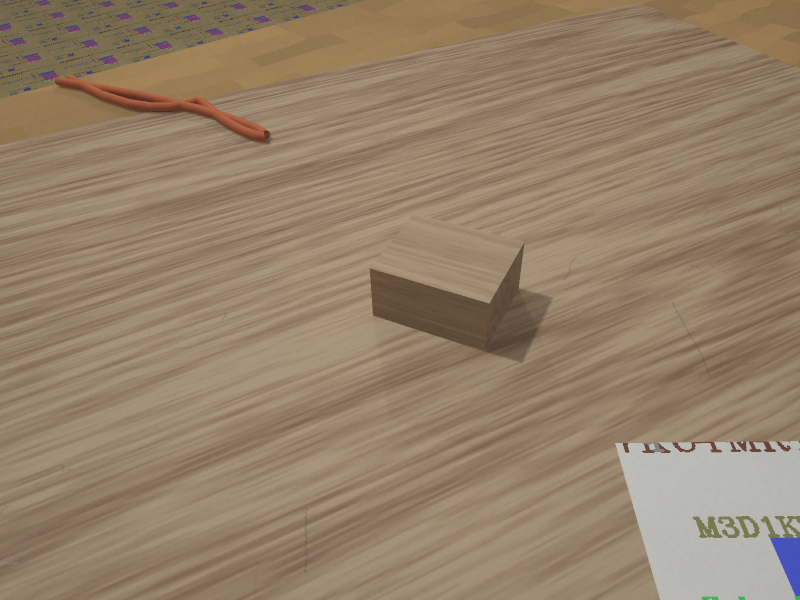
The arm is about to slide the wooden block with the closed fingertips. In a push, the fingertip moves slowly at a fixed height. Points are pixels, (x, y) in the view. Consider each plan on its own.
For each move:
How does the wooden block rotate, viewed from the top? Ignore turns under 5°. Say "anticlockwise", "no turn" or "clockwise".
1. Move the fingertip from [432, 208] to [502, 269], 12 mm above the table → clockwise
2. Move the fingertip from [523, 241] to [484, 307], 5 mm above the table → clockwise
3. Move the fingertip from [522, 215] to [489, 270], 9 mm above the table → clockwise
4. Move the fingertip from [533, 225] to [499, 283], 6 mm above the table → clockwise
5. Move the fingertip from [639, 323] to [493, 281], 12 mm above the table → no turn
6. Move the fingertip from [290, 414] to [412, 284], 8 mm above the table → clockwise
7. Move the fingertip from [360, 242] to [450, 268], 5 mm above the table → clockwise
